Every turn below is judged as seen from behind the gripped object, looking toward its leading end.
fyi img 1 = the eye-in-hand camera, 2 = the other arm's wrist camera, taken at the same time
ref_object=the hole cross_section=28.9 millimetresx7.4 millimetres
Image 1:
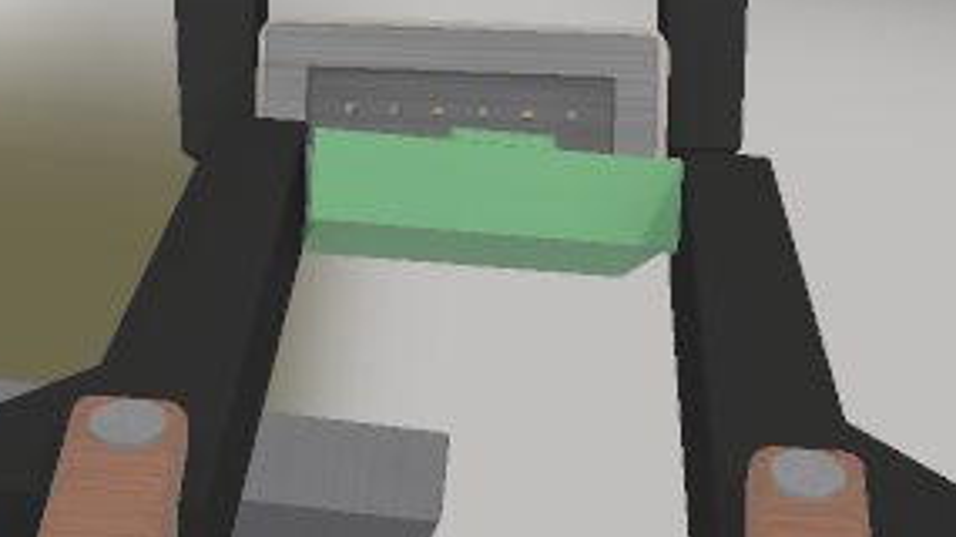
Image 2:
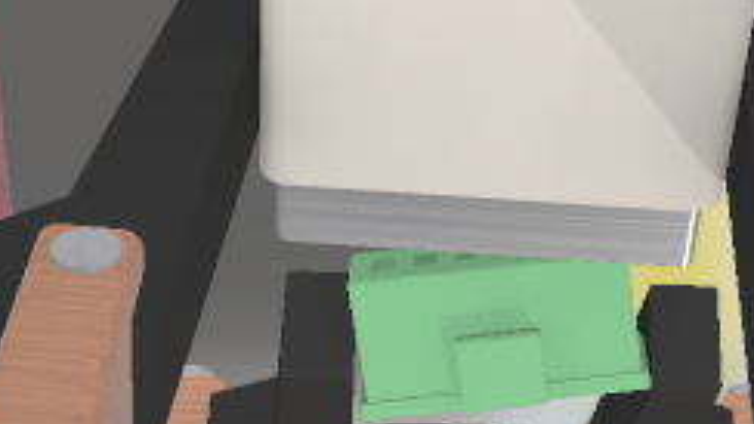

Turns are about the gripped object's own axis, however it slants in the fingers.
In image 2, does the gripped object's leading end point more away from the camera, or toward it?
toward
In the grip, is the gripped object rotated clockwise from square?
no
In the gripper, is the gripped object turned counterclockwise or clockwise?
counterclockwise
